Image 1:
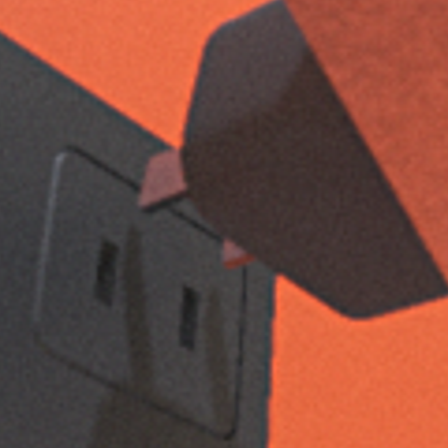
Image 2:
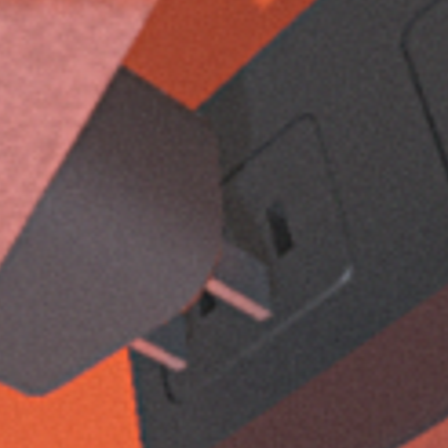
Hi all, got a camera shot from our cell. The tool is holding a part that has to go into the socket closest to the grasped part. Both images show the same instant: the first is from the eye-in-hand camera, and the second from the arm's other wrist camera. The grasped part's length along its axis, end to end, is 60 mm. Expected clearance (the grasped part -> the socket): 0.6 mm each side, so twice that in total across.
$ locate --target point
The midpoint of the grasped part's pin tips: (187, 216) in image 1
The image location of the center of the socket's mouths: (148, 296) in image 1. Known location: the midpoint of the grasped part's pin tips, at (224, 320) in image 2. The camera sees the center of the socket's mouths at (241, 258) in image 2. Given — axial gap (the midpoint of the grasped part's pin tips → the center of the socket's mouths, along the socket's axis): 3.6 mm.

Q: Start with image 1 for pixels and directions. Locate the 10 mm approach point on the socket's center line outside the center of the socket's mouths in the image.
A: (217, 268)

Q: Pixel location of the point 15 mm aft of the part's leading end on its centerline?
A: (288, 177)

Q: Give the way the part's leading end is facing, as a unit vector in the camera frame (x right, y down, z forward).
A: [-0.81, 0.20, 0.55]

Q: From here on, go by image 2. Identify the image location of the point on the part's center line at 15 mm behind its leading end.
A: (123, 263)

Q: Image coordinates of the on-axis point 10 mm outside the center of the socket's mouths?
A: (176, 227)

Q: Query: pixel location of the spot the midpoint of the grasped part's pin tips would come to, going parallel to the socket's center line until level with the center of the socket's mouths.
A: (247, 330)

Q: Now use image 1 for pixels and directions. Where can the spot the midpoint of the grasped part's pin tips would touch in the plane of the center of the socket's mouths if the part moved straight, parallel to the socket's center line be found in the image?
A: (164, 226)

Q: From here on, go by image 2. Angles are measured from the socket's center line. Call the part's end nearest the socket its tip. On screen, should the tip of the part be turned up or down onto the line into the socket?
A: up

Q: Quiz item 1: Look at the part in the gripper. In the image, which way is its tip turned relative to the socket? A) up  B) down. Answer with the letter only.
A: B

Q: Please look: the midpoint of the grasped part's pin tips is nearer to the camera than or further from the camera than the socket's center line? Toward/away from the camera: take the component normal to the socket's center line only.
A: nearer

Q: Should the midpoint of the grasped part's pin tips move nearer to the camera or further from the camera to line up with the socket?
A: further

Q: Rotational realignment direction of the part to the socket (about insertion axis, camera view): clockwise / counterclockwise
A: counterclockwise

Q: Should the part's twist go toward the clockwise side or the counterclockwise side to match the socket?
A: counterclockwise

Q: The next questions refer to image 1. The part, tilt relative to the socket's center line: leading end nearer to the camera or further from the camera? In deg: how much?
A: 5° further

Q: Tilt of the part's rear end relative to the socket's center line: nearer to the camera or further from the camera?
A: nearer
